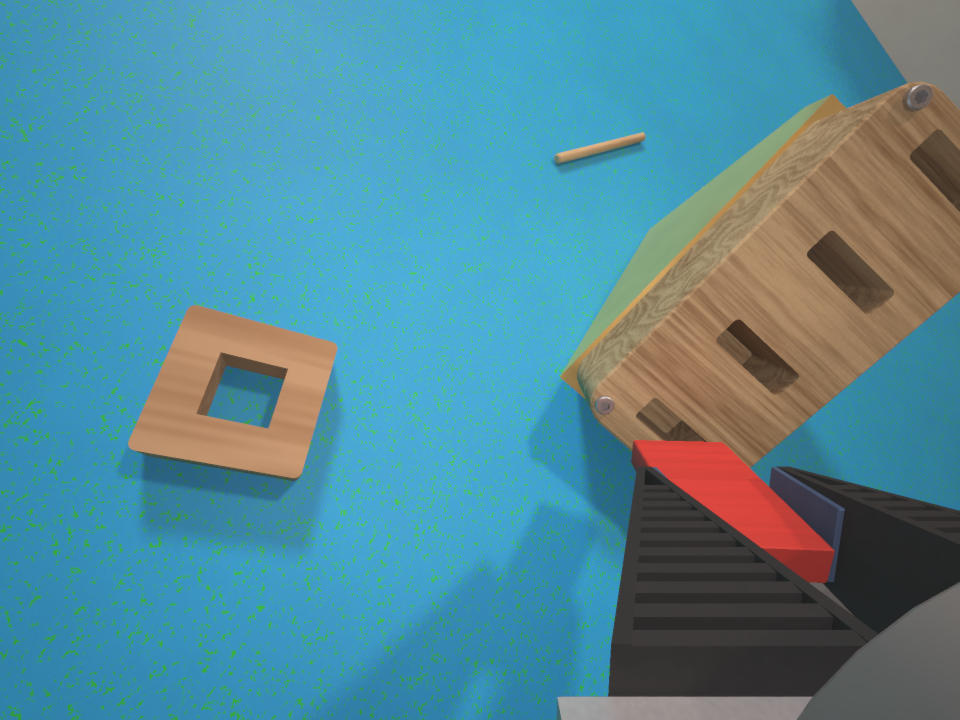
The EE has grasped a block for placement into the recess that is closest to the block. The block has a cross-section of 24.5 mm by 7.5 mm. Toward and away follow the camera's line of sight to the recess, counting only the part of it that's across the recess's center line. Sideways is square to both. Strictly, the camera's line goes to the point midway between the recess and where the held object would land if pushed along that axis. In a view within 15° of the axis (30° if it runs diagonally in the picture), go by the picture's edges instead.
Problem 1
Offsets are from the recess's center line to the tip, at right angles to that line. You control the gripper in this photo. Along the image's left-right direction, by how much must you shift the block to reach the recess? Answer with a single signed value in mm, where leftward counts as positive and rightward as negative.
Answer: -3 mm
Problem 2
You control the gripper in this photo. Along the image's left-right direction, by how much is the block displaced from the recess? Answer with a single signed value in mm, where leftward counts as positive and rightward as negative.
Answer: +3 mm
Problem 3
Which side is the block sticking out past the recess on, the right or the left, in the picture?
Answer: left
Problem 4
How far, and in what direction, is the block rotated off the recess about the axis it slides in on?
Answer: 41 degrees counterclockwise
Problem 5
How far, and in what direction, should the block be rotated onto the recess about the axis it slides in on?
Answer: 41 degrees clockwise
